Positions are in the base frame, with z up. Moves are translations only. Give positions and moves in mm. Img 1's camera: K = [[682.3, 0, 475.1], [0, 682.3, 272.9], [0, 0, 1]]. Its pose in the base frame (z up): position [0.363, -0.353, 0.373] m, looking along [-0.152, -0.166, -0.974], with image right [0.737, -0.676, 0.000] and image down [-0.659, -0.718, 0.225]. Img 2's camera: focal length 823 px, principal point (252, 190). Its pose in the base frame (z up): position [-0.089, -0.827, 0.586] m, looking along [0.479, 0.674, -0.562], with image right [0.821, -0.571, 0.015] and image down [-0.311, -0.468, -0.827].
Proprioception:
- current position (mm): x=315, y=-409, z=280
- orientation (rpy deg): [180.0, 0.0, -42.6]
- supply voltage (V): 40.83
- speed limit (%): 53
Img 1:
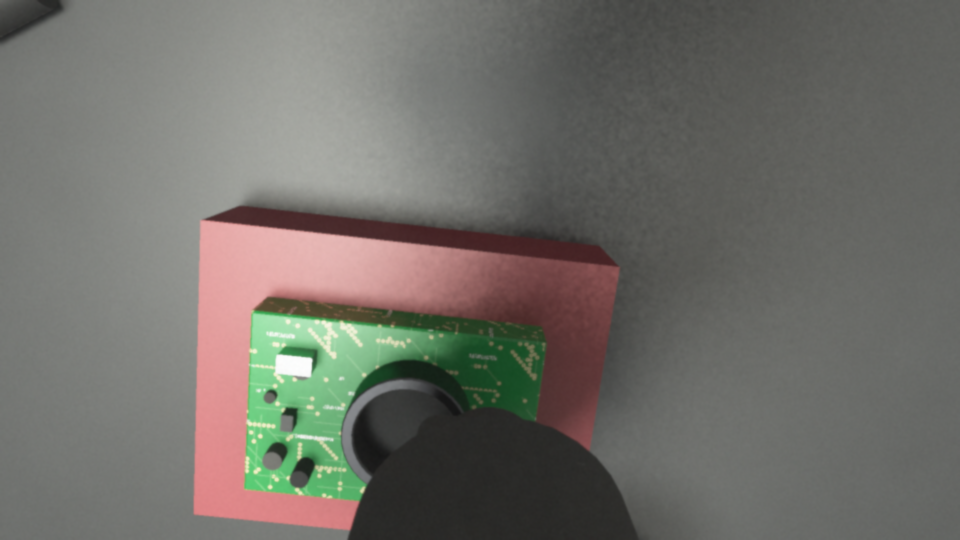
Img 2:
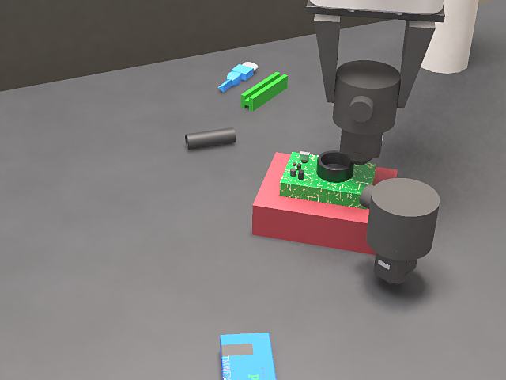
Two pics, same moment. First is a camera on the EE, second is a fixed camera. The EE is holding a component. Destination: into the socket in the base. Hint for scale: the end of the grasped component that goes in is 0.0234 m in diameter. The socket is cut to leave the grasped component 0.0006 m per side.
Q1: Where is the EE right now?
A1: x=315, y=-409, z=280

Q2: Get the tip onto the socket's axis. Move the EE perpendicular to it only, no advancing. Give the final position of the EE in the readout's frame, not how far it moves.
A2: x=301, y=-396, z=280

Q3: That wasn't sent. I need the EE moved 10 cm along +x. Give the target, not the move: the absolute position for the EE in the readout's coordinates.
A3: x=415, y=-409, z=280
